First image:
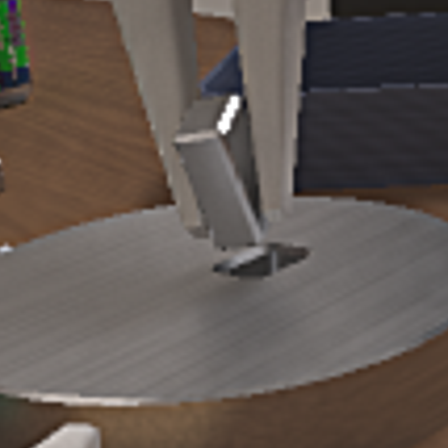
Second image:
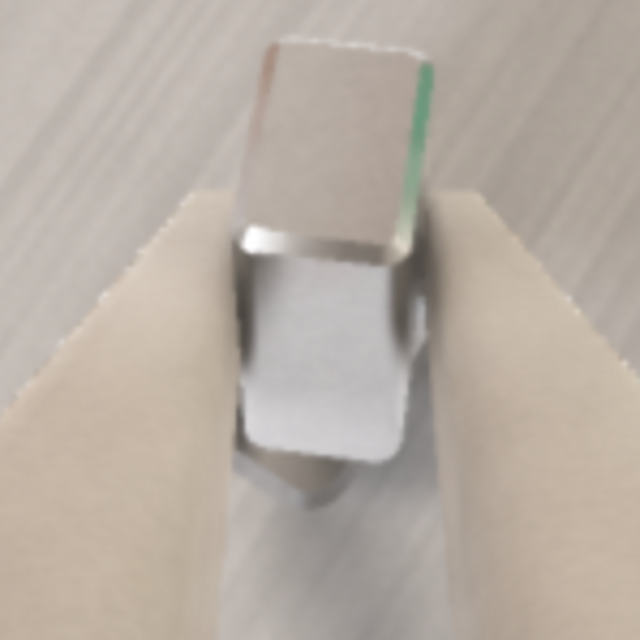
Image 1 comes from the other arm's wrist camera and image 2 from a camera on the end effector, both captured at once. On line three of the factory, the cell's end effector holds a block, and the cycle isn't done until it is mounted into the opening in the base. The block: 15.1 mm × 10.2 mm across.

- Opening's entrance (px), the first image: (263,260)
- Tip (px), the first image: (248,228)
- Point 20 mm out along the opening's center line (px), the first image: (252,160)
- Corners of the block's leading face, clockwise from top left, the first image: (235,212), (275,206), (261,245), (220,250)
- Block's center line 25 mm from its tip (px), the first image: (206,117)
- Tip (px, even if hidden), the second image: (335,357)
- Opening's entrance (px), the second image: (314,359)
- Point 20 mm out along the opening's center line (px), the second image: (254,282)
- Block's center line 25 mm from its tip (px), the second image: (335,143)
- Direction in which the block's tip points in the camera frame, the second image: [0.00, 0.63, 0.78]
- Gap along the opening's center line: 6 mm
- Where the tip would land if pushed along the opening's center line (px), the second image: (350,379)
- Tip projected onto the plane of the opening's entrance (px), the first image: (251,258)

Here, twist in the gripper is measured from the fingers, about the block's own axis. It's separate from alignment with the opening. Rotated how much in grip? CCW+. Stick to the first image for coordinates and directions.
-8°

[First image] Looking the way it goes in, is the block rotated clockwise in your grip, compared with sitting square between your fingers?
Yes

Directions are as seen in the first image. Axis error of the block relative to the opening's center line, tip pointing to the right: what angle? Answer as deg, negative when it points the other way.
12

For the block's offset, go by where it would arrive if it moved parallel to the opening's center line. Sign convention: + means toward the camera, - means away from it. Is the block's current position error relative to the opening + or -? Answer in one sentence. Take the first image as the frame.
The error is -.

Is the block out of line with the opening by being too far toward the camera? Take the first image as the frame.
No

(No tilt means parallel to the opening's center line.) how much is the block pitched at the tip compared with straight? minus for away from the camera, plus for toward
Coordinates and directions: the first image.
-13°

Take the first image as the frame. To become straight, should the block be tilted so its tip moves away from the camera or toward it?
It should be tilted so its tip moves toward the camera.

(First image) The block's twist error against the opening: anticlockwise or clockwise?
The twist error is anticlockwise.

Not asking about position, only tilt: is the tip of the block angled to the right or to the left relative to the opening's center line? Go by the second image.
Left

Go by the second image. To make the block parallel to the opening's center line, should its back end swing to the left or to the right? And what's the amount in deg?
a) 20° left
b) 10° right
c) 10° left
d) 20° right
c
